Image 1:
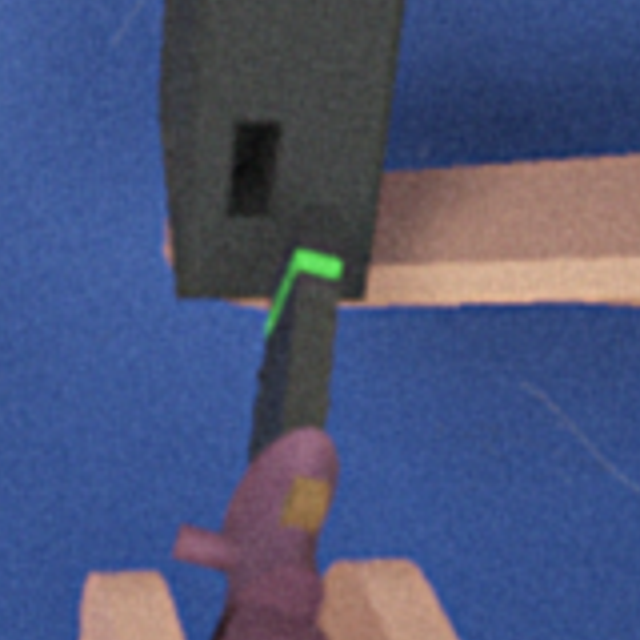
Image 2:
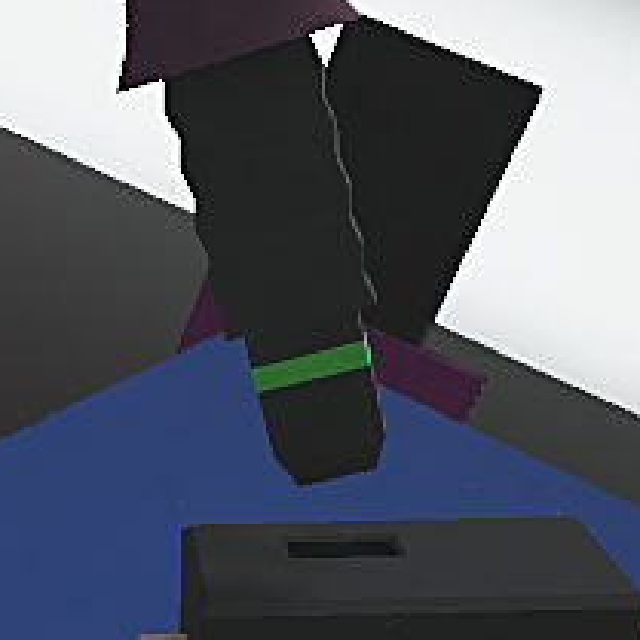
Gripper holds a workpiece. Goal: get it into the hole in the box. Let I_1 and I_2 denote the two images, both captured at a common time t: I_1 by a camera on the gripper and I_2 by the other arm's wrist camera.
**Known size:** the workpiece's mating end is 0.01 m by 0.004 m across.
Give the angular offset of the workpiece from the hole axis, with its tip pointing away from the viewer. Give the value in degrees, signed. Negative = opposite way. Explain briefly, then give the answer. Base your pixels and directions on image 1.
Tip at (309, 229)
50 mm back along its center line: (265, 624)
If it were straight, that would be at (372, 509)
The difference has a component of 108.3 px away from the viewer
At about 10.12 px/mm, that's 108.3 / 10.12 = 10.7 mm
Its tail end leans asin(10.7 / 50) = 12° that way, so its tip points toward the viewer
Answer: -12

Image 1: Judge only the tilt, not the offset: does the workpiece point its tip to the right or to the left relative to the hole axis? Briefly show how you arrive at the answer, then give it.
Tip at (309, 229)
50 mm back along its center line: (265, 624)
If it were straight, that would be at (372, 509)
The difference has a component of 130.5 px to the left
At about 12.67 px/mm, that's 130.5 / 12.67 = 10.3 mm
Its tail end leans asin(10.3 / 50) = 12° that way, so its tip points to the right
Answer: Right

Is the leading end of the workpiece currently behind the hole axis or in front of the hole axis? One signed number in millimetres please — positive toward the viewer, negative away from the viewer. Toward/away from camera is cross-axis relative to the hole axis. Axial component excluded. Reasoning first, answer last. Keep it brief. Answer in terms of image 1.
Image 1: tip at (309, 229), hole at (254, 173)
Image 2: tip at (338, 474), hole at (342, 545)
Let g be the gap along the axis, d the offset away from image 1's camera, and s the offset to the right in image 1
s ≈ 4.2 mm
In image 1 it looks 6.5 mm out along the axis: 0.41 g + 0.91 d - 0.02 s = 6.5
In image 2 it looks 6.5 mm out along the axis: 0.92 g - 0.18 d - 0.35 s = 6.5
Solving: g = 9.3 mm, d = 3.1 mm
Answer: -3.1

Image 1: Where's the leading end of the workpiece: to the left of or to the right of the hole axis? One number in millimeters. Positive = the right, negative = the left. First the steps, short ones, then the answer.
Tip at (309, 229), hole at (254, 173)
Gap along the axis ≈ 9.3 mm
Pushed straight in, it lands at (300, 189)
Its miss has a component of 42.2 px to the right
Scale that way ≈ 10.03 px/mm
Offset = 42.2 / 10.03 = 4.2 mm
Answer: 4.2

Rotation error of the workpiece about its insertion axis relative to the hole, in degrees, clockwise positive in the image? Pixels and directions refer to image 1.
+12

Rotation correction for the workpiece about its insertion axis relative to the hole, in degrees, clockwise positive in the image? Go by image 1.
-12
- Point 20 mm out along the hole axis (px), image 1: (270, 260)
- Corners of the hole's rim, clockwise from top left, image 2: (285, 538), (390, 535), (400, 553), (291, 556)
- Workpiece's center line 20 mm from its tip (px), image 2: (285, 258)
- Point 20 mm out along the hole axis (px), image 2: (355, 344)
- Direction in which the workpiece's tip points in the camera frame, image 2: [0.28, 0.91, 0.30]
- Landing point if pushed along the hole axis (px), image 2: (332, 566)

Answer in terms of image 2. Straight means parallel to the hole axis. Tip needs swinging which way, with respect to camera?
Away from the camera.

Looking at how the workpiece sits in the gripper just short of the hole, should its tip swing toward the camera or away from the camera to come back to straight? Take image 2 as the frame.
Its tip should swing 5° away from the camera.
